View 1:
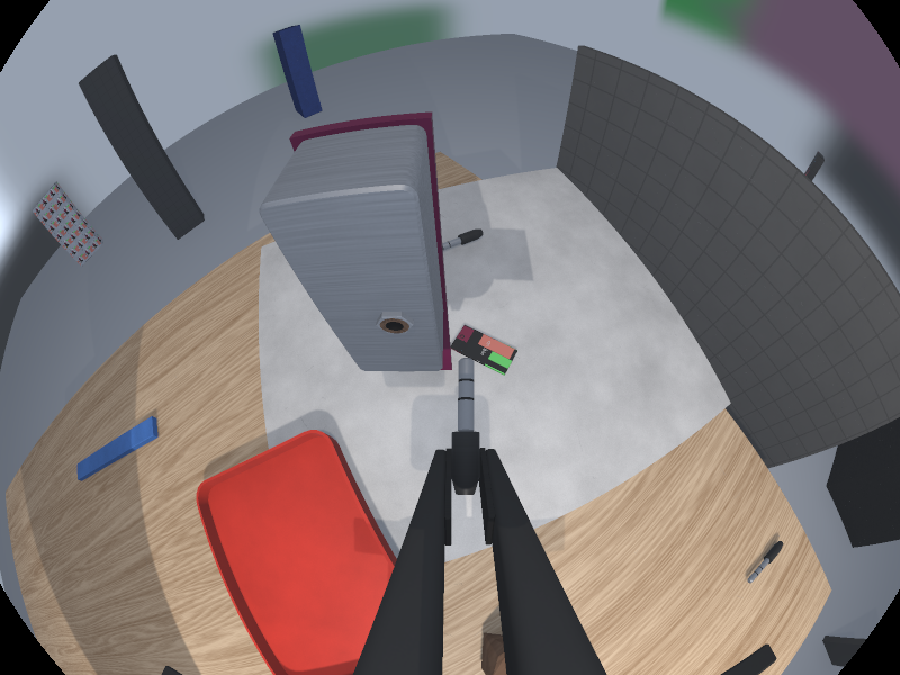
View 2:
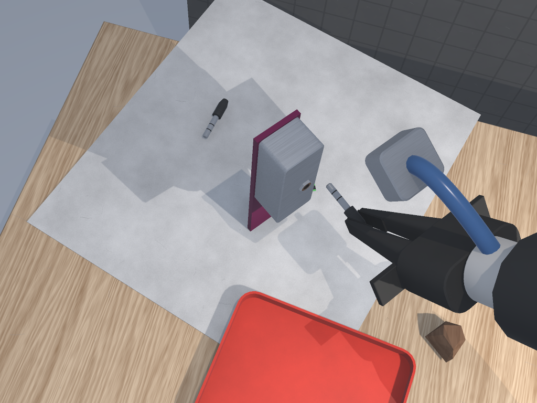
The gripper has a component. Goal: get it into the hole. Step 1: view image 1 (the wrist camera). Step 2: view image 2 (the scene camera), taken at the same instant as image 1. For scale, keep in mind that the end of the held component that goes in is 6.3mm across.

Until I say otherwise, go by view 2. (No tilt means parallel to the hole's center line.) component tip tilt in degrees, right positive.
3
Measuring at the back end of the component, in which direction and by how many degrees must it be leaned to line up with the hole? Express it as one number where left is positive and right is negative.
-3°
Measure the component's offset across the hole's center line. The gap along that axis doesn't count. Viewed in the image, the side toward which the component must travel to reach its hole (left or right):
Left
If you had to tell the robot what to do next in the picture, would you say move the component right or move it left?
I'd say move it left.
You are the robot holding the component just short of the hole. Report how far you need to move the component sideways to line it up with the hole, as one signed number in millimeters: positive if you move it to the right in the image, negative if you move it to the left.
-15.9 mm
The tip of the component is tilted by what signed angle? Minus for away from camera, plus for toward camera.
+4°
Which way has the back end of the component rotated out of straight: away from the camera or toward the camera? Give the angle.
Away from the camera, 4°
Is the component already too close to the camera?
No
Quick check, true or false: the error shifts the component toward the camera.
False
